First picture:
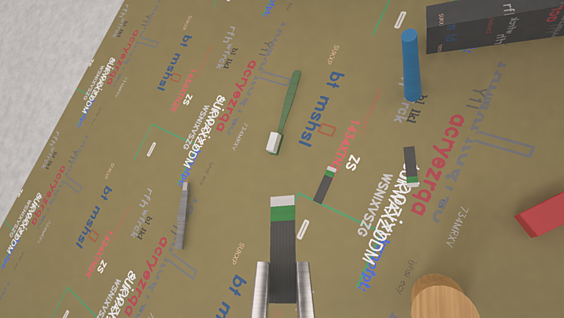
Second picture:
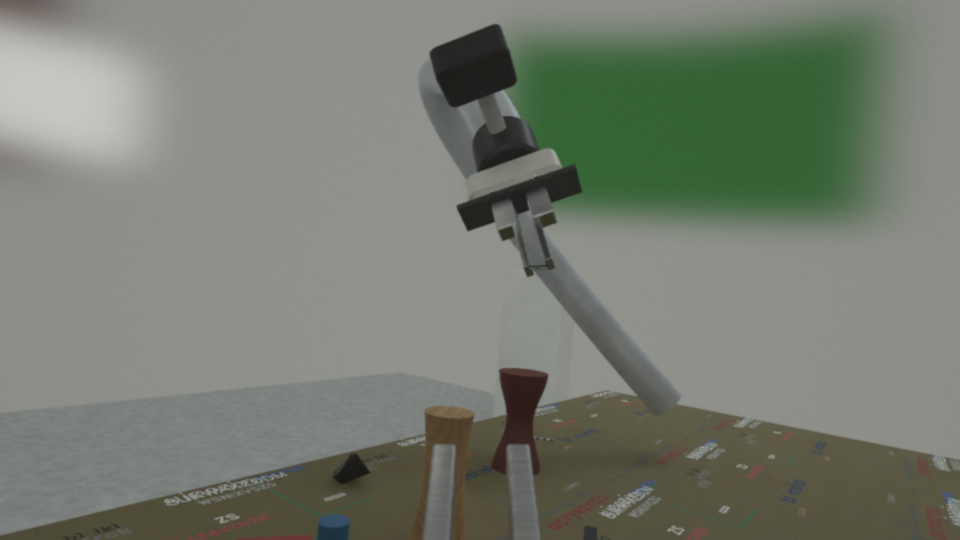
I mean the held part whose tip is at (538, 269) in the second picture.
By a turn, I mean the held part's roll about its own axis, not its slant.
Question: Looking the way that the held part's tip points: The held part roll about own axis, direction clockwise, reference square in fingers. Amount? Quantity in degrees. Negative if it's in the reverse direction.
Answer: -17
